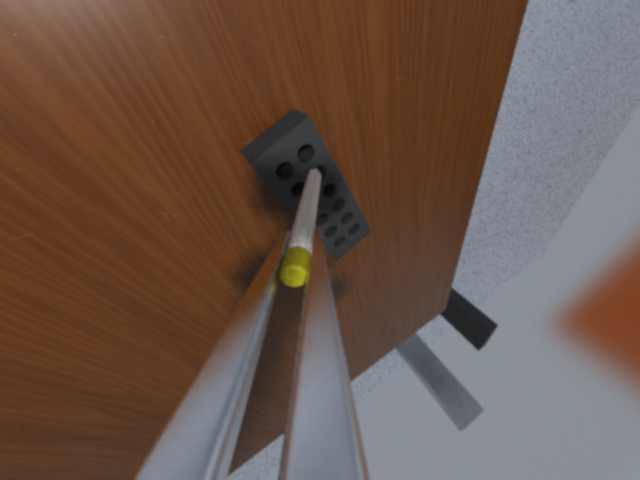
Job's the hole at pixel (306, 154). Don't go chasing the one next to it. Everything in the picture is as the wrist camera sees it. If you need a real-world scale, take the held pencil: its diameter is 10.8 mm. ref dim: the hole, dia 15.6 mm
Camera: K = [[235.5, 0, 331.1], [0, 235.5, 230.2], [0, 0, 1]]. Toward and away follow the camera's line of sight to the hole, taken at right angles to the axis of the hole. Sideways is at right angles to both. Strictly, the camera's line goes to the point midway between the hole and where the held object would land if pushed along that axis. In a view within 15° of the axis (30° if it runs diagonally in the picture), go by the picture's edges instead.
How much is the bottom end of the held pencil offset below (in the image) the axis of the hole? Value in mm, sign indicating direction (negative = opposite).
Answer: 4.3
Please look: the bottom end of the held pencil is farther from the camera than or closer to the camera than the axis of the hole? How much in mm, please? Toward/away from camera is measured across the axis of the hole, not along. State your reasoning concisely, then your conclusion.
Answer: Leading end at [316, 167], hole at [306, 154]
Gap along the axis ≈ 11.4 mm
Pushed straight in, it lands at [310, 163]
Its miss has a component of 7.9 px farther from the camera
Scale that way ≈ 1.03 px/mm
Offset = 7.9 / 1.03 = 7.7 mm
Final answer: 7.7 mm farther
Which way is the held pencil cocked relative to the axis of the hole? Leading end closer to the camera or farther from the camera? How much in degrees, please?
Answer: 26° farther
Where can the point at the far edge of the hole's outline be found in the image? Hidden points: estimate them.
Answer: [313, 159]
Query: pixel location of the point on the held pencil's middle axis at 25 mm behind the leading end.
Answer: [313, 178]
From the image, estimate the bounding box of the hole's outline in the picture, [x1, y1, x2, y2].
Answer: [298, 144, 314, 163]
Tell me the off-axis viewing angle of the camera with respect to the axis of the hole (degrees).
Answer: 30
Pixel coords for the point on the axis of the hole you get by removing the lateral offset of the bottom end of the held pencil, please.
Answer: [312, 158]
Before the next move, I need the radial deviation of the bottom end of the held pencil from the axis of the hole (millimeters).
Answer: 8.8
